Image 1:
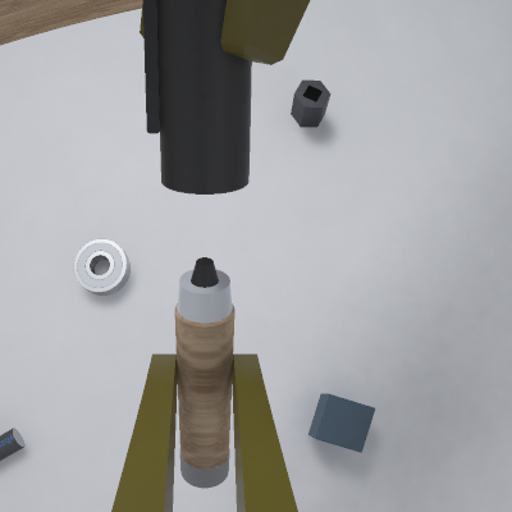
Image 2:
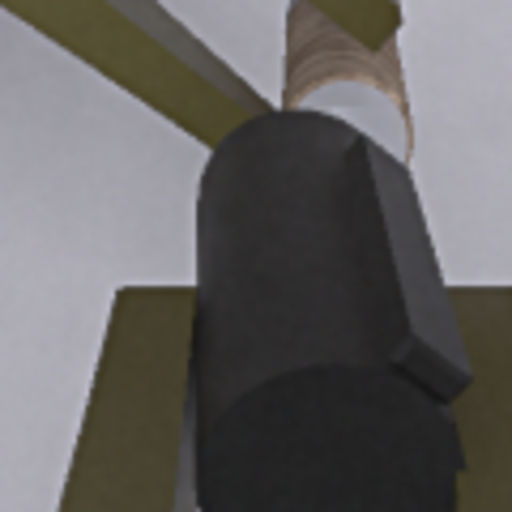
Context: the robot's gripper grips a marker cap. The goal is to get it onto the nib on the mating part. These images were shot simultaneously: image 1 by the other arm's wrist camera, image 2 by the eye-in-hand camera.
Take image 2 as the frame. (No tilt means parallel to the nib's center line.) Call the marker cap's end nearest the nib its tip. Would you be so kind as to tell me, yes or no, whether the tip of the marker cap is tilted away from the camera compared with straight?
No
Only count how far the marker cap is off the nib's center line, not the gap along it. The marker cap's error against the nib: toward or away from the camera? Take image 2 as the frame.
Toward
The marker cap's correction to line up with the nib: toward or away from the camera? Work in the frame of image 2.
Away
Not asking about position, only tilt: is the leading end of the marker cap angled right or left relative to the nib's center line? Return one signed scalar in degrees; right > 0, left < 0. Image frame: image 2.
-3.1
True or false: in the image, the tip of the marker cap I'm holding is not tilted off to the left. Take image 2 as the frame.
False
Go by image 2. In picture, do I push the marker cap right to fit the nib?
Yes
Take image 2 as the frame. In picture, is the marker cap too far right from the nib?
No
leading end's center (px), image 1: (205, 181)
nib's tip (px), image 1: (204, 261)
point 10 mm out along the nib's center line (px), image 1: (204, 222)
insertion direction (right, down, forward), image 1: [0.00, 0.80, 0.60]
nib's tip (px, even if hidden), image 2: (349, 175)
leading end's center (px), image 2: (294, 200)
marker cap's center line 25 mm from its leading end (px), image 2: (309, 312)
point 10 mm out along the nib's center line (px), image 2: (350, 205)
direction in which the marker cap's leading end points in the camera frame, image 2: [-0.05, -0.38, 0.92]
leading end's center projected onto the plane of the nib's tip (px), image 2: (296, 132)
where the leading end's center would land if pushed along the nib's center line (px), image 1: (205, 276)
